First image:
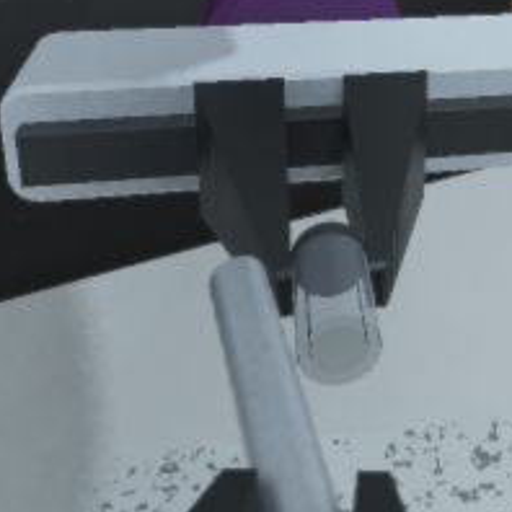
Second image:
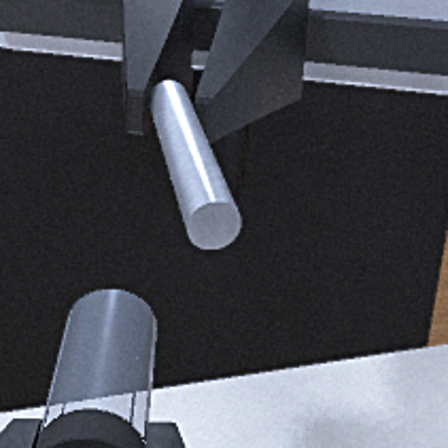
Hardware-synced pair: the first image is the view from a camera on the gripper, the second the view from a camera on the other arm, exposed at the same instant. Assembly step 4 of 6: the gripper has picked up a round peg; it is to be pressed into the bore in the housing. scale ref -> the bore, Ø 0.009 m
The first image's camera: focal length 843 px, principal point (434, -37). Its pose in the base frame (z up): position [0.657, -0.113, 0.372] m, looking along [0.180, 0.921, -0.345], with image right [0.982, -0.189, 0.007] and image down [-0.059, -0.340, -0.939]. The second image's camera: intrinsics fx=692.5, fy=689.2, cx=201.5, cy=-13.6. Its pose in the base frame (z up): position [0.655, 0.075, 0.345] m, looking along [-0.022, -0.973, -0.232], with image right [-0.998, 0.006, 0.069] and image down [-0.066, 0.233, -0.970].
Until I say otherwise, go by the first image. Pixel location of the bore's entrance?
(339, 350)

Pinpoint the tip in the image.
(237, 280)

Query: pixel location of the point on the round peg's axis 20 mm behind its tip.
(265, 386)

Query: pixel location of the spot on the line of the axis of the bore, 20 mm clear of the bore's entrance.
(352, 463)

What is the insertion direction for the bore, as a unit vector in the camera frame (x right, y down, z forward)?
[-0.19, -0.30, 0.93]

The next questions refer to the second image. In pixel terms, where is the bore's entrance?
(112, 326)

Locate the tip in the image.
(214, 225)

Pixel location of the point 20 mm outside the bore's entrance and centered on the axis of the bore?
(125, 241)

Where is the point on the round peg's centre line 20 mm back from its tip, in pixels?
(189, 157)

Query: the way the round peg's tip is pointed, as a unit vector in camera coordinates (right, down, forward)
[0.20, 0.26, -0.95]

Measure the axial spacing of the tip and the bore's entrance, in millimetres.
2

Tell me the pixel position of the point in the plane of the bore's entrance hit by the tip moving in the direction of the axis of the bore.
(214, 235)

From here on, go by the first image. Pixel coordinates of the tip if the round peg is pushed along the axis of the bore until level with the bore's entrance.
(237, 270)

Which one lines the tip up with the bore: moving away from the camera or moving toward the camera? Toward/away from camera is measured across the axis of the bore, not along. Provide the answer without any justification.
Away

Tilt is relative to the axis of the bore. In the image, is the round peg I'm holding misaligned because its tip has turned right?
No

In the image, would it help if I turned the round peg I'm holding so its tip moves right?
Yes

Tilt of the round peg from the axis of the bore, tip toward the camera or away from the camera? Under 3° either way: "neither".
neither
